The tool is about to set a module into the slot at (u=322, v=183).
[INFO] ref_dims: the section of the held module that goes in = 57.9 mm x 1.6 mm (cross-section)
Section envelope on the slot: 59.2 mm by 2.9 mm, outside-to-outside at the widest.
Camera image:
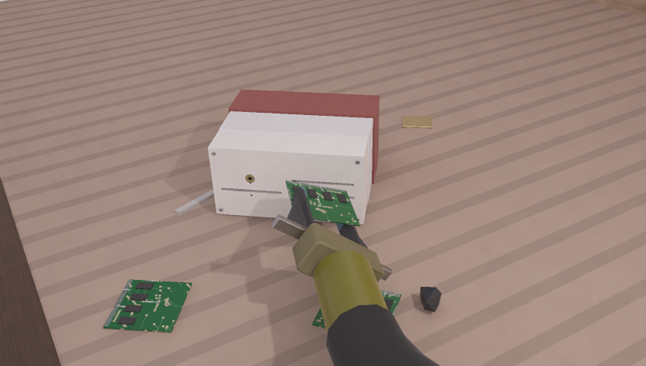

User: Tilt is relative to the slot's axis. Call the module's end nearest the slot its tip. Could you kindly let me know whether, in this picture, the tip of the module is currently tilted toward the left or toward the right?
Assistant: The tip is tilted toward the left.
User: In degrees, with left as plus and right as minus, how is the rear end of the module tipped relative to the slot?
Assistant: -18.7°
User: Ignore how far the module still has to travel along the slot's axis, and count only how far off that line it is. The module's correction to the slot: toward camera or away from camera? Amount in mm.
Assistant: Away from camera, 6.1 mm.
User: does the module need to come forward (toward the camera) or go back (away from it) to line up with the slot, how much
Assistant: back, 6.1 mm
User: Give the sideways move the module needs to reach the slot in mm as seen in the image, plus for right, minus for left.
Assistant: +4.7 mm
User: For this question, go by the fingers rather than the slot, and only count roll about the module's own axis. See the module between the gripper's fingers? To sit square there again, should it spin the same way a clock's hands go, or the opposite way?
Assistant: It should spin the same way as a clock's hands, by 18.5°.
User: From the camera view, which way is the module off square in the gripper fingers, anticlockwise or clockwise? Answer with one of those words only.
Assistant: anticlockwise
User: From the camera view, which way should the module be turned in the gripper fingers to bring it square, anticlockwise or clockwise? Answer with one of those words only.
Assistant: clockwise
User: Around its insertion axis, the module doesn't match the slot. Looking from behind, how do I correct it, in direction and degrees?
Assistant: Counter-clockwise by 18.5°
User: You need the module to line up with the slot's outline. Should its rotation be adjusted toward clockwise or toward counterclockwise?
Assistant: It should be adjusted toward counterclockwise.
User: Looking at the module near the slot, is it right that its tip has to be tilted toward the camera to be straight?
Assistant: Yes
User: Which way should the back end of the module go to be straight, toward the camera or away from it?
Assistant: Away from the camera, by 5.8°.
